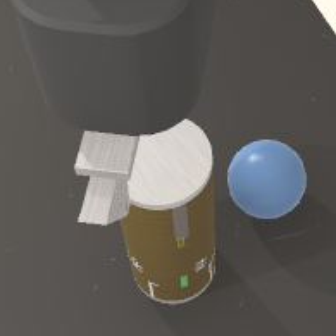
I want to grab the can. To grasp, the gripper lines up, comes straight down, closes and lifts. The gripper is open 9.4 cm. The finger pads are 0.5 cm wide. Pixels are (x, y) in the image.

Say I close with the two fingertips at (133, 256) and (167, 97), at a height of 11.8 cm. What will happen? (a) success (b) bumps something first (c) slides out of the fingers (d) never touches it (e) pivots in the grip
a
